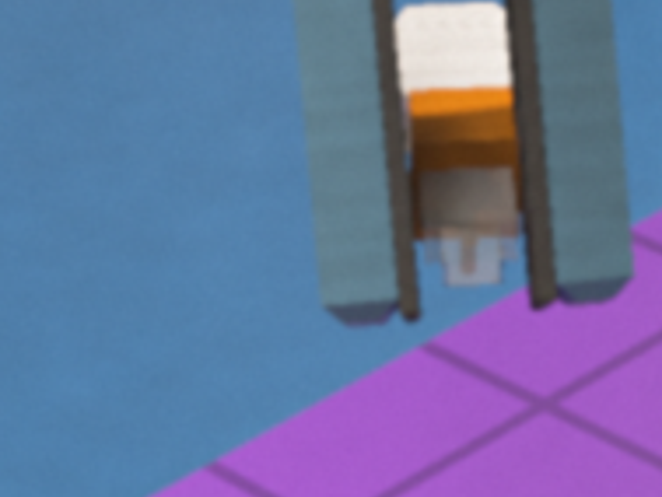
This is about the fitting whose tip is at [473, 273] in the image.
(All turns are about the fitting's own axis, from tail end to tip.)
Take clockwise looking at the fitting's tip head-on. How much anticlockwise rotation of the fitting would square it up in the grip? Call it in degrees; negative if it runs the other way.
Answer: 4
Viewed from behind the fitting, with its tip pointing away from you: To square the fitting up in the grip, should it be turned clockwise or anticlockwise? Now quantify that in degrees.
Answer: 4 degrees clockwise
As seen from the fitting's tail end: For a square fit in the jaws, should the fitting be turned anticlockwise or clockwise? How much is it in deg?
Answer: 4 degrees clockwise
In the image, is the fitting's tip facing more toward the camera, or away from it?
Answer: Toward
